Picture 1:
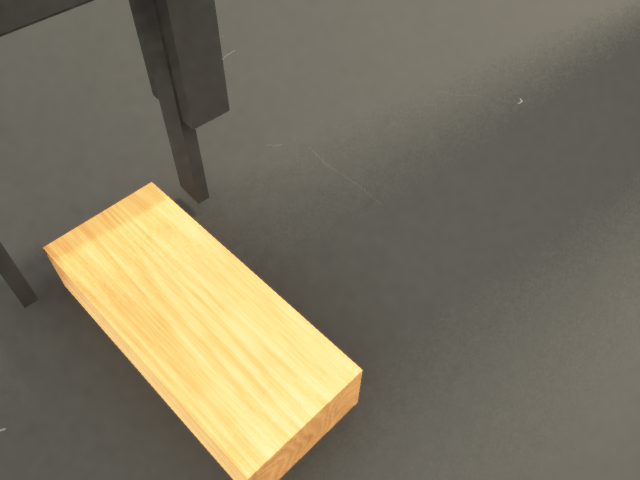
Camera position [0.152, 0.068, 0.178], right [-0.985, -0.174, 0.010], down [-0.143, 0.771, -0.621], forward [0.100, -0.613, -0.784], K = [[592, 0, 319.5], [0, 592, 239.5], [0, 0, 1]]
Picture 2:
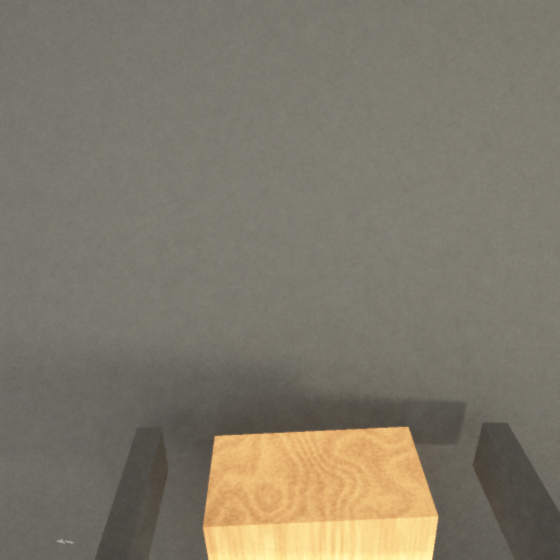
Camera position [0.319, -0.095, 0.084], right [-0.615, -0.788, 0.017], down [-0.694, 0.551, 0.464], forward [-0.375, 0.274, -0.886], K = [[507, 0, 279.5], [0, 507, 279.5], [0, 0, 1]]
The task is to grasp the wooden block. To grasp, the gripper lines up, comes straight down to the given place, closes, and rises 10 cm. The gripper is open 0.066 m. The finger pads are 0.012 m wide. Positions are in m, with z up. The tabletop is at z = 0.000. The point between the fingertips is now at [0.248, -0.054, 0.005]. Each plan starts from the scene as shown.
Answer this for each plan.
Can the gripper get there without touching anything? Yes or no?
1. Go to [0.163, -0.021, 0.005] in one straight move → No
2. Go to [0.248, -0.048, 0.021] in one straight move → Yes
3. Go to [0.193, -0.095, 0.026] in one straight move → No
